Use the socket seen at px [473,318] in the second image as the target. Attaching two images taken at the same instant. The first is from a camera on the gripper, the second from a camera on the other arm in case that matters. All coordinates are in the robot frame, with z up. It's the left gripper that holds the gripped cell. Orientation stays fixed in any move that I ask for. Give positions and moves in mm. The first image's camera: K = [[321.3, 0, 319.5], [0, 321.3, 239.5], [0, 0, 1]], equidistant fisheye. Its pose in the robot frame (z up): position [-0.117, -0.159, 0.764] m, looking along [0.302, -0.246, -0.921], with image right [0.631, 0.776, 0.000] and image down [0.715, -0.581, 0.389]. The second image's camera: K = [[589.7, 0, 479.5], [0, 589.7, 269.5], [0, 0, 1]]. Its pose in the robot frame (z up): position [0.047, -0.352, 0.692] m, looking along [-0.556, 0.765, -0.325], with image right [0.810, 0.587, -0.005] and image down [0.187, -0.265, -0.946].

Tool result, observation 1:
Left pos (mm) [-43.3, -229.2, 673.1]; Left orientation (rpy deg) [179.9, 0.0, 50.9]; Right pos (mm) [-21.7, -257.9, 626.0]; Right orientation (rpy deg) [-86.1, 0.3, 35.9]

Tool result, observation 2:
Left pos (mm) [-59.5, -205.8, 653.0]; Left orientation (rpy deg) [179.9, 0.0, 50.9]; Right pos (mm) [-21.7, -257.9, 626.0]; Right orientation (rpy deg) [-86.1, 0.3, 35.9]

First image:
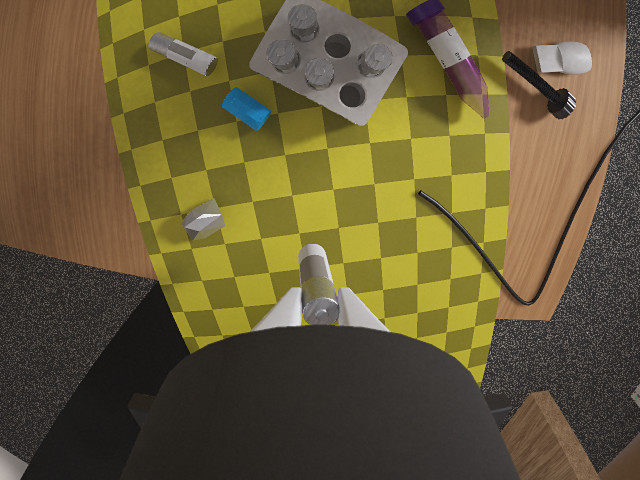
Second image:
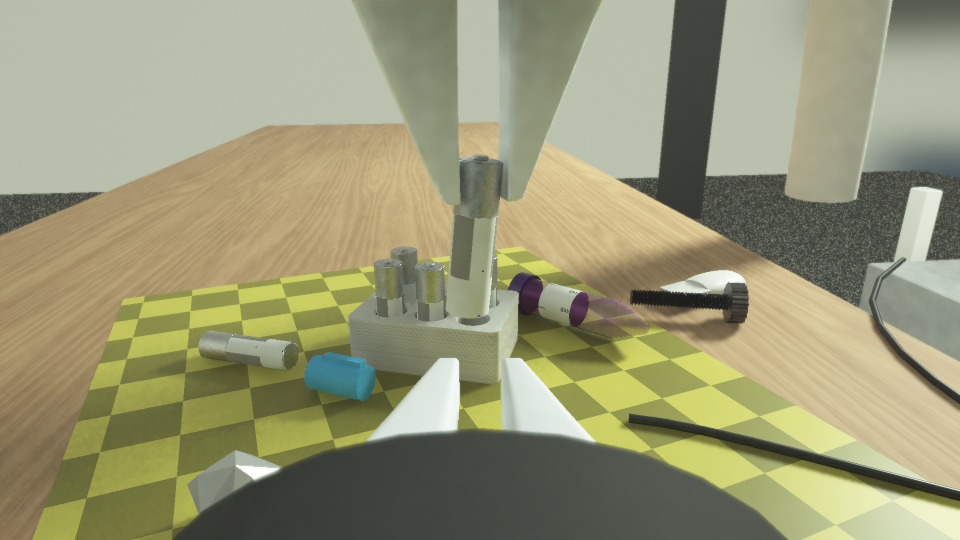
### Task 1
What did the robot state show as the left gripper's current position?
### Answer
[-59.5, -205.8, 653.0]
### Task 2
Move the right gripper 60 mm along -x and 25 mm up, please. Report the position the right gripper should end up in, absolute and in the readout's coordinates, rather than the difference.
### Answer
[-81.7, -257.9, 651.0]
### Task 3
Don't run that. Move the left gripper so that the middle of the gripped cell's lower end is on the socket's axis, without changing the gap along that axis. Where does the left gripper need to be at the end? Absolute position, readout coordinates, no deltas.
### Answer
[-108.9, -136.4, 653.0]
